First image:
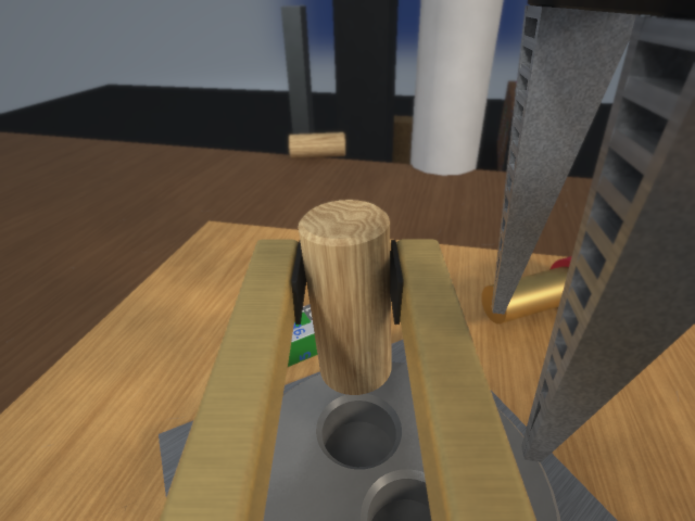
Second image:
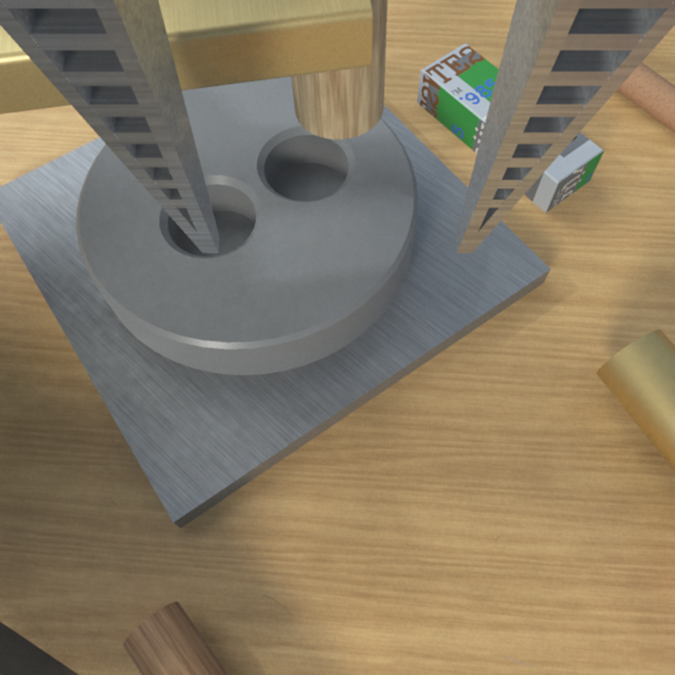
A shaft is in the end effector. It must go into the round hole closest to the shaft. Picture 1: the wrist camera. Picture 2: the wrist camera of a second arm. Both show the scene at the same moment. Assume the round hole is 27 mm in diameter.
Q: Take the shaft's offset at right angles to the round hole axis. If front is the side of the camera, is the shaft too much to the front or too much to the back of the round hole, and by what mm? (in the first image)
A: Too much to the back, 11.2 mm.

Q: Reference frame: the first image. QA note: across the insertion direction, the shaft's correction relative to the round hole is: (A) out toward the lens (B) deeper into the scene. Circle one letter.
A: A

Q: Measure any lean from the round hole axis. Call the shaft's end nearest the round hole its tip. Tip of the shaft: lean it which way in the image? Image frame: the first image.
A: Left

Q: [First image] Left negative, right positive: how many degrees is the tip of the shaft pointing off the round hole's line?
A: 3°

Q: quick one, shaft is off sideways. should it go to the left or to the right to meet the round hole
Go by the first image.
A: to the right
